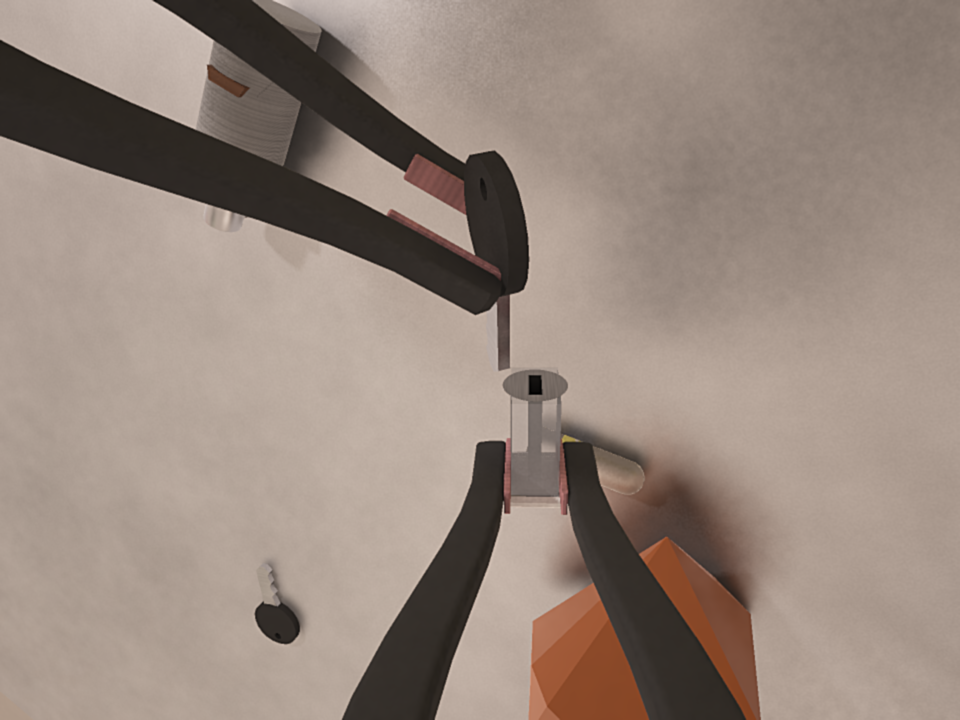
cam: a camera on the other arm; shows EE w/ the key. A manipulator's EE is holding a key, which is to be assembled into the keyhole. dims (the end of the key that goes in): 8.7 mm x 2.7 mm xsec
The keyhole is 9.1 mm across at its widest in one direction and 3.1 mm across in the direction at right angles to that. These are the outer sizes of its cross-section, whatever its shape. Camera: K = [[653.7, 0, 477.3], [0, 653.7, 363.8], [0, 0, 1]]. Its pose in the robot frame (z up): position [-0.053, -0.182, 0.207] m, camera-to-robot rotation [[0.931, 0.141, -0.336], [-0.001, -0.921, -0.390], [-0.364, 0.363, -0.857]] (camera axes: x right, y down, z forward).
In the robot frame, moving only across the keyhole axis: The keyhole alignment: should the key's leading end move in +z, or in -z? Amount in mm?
-z, 3.4 mm
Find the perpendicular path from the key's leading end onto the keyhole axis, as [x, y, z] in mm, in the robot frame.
[7.7, 0.3, -3.4]
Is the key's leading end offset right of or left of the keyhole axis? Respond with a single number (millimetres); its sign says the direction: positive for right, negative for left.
-8.3
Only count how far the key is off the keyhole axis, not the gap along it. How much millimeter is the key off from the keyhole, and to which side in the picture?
8.3 mm to the left
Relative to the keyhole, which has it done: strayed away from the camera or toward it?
toward
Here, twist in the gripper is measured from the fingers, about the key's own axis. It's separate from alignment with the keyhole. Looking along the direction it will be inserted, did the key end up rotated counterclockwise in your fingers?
Yes
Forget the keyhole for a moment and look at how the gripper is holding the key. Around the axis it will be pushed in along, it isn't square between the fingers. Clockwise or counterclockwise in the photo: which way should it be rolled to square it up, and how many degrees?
clockwise, 27 degrees
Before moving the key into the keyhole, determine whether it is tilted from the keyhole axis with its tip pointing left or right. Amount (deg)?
0 degrees
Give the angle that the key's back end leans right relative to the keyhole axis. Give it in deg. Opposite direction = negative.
0
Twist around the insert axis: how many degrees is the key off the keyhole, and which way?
21°, counterclockwise
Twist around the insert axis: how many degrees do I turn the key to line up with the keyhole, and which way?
21°, clockwise
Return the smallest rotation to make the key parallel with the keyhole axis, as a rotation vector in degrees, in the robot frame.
[-16, 0, 6]
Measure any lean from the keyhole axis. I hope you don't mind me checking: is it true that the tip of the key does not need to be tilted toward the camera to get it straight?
No
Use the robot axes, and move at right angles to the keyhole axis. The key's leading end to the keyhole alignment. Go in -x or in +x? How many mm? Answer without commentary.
+x, 7.7 mm
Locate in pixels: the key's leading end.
(497, 366)
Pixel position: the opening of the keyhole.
(535, 384)
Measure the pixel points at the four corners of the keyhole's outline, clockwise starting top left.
(528, 375), (541, 375), (542, 395), (528, 394)
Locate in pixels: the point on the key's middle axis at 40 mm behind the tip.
(493, 206)
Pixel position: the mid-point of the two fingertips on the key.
(504, 253)
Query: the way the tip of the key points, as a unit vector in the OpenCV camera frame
[0.04, 0.71, 0.70]
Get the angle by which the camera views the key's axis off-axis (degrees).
45 degrees
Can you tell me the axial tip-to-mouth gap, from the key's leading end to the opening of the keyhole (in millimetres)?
5.2 mm
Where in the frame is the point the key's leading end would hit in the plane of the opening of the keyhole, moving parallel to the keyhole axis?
(498, 386)
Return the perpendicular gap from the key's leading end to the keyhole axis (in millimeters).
8.4 mm
